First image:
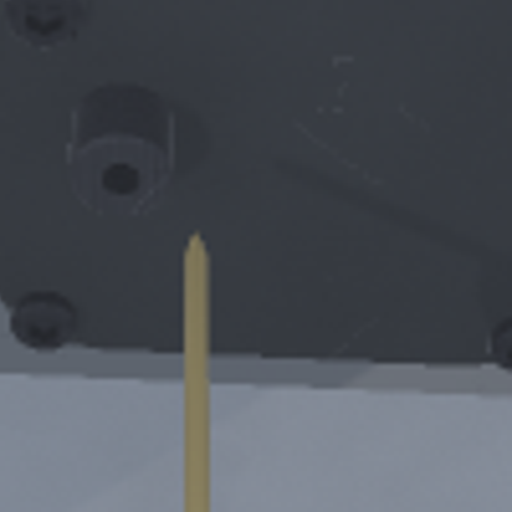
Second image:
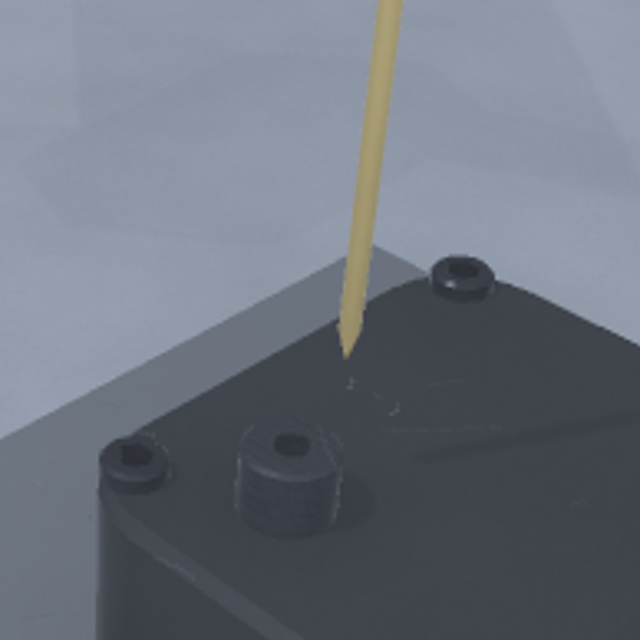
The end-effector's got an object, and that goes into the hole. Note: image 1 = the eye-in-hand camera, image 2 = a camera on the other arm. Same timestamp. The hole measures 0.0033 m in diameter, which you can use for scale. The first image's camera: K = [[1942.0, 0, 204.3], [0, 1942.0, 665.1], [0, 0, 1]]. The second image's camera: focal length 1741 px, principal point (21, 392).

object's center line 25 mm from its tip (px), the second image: (380, 84)
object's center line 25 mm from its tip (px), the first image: (197, 472)
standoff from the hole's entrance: 6 mm
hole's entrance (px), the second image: (291, 445)
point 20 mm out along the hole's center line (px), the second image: (311, 240)

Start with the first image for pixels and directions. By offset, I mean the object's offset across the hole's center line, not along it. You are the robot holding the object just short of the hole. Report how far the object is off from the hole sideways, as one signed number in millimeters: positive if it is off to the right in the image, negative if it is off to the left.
+6 mm

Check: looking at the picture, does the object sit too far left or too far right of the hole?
Too far right
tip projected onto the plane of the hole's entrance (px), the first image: (195, 181)
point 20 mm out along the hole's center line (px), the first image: (115, 357)
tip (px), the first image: (195, 233)

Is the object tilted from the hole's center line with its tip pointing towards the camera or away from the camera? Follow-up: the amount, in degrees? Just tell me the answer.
0 degrees
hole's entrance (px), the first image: (121, 179)
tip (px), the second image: (346, 356)
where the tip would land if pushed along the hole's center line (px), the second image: (339, 414)
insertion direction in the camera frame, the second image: [0.02, 0.81, 0.59]
